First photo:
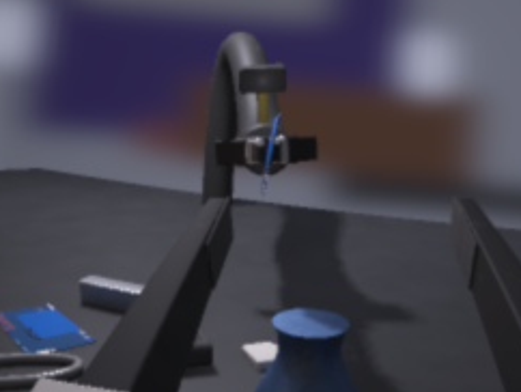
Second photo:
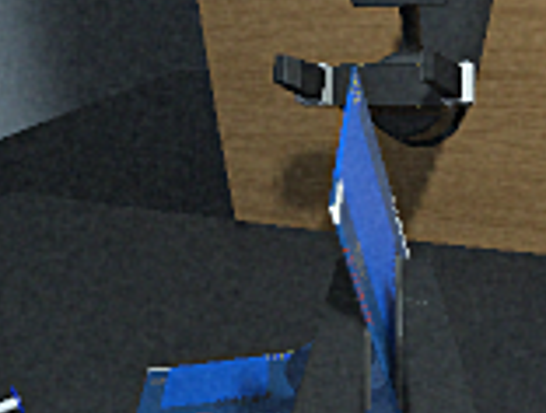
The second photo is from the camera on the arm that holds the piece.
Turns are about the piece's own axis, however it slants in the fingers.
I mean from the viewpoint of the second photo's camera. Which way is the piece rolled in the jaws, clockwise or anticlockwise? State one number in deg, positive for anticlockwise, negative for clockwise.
15
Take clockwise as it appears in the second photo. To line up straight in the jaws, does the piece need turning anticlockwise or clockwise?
clockwise
